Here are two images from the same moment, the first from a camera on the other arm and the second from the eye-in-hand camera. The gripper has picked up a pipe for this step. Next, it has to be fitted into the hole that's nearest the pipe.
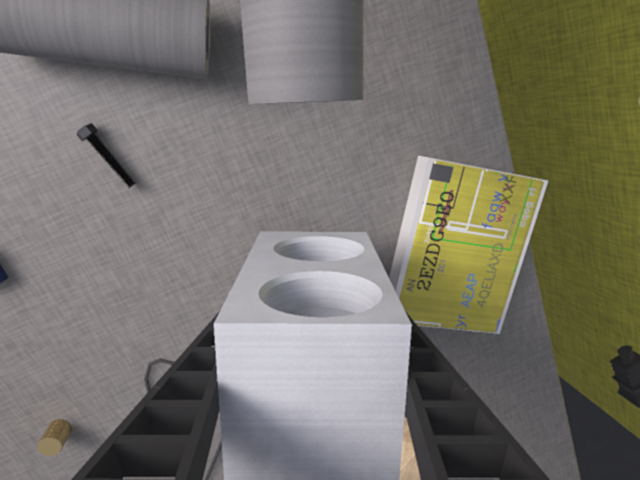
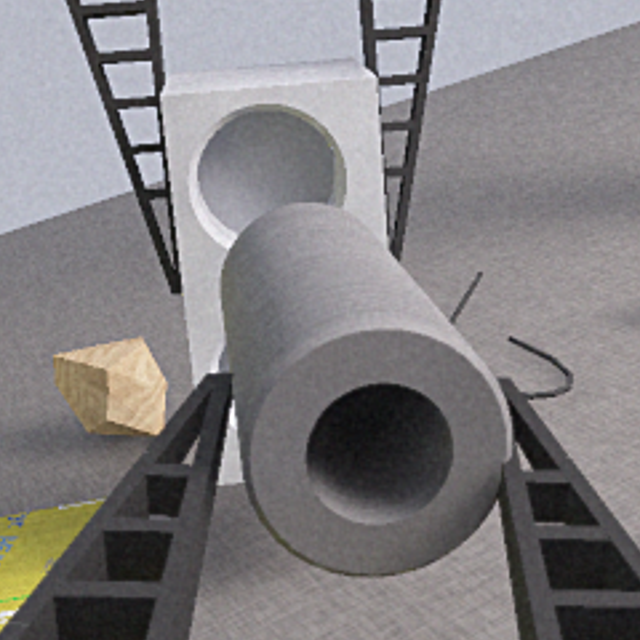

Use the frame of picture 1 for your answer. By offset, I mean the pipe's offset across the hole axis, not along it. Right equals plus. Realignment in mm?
5.3 mm
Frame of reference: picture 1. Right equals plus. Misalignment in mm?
-5.3 mm
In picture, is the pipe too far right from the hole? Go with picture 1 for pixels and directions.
No
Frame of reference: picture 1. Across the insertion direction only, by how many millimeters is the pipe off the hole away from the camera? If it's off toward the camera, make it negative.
+11.9 mm
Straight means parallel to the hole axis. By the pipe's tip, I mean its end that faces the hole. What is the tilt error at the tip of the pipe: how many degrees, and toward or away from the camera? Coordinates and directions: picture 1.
2.5° away from the camera
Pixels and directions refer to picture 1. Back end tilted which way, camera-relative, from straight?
Toward the camera.
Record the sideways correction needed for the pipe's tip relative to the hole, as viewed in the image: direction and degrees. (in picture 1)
Left, 2.4°
